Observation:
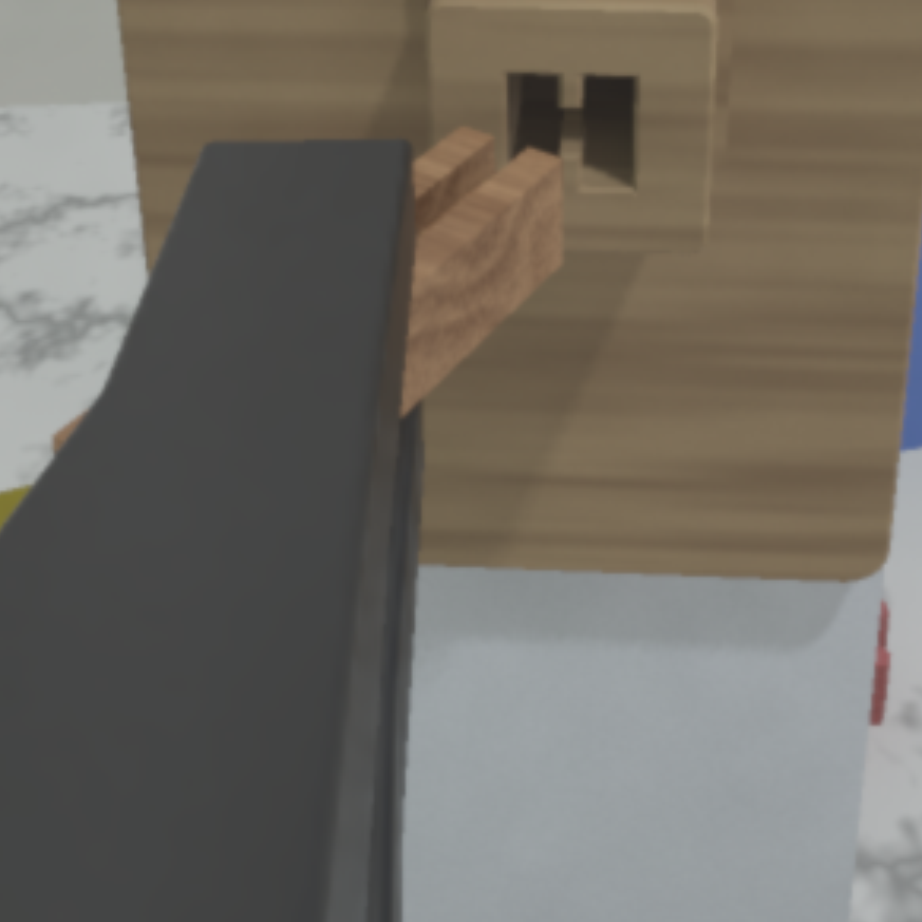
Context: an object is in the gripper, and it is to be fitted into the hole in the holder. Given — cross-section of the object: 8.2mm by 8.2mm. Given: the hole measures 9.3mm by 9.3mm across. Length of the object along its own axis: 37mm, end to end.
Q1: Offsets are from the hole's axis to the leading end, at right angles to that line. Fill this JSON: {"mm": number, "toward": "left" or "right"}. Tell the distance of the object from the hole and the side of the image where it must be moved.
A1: {"mm": 3.4, "toward": "right"}

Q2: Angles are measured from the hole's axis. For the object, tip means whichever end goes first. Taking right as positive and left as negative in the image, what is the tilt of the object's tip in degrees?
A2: 28°

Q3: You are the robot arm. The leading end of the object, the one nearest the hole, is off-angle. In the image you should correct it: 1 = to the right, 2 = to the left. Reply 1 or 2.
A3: 2

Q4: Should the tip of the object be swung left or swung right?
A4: It should be swung left.

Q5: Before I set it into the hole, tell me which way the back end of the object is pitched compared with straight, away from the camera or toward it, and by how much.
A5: Away from the camera by 4°

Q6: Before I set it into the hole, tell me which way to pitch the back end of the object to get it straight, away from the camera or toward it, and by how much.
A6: Toward the camera by 4°
